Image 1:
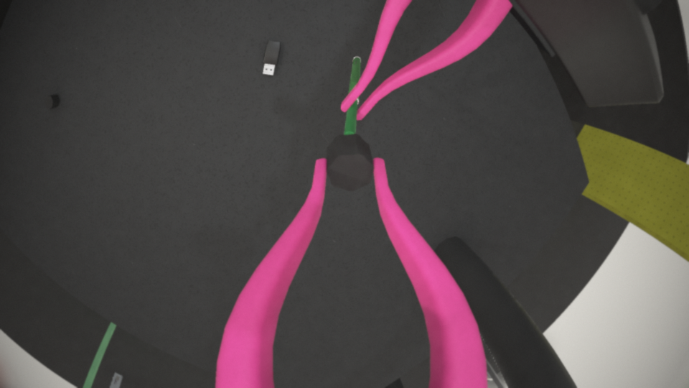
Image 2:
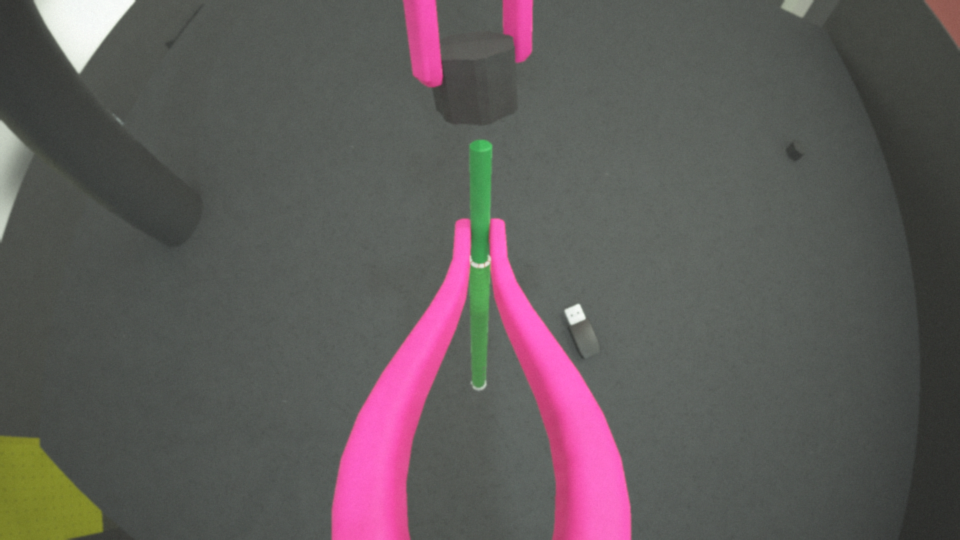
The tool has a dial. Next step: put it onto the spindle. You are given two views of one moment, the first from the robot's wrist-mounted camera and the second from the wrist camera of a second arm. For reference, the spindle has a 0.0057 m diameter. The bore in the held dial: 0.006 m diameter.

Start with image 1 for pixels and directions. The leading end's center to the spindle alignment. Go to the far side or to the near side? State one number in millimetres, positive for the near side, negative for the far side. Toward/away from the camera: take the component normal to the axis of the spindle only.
1

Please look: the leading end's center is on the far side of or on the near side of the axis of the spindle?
Far side
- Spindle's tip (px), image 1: (349, 136)
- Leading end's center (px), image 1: (348, 151)
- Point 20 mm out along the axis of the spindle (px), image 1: (347, 161)
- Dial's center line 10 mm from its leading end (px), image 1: (349, 164)
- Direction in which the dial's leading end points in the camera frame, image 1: [-0.06, -0.67, 0.74]
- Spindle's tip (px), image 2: (480, 144)
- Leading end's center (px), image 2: (477, 105)
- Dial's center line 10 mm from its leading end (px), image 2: (473, 67)
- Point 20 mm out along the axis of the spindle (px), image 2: (481, 69)
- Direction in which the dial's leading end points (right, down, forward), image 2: [0.09, 0.62, 0.78]
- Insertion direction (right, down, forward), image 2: [-0.01, 0.67, 0.74]
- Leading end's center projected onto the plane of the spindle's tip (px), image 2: (477, 142)
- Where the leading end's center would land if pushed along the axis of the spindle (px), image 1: (349, 139)

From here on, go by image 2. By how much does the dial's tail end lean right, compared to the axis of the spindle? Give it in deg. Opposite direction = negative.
-6

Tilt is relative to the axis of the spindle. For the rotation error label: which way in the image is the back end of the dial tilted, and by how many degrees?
Left, 6°
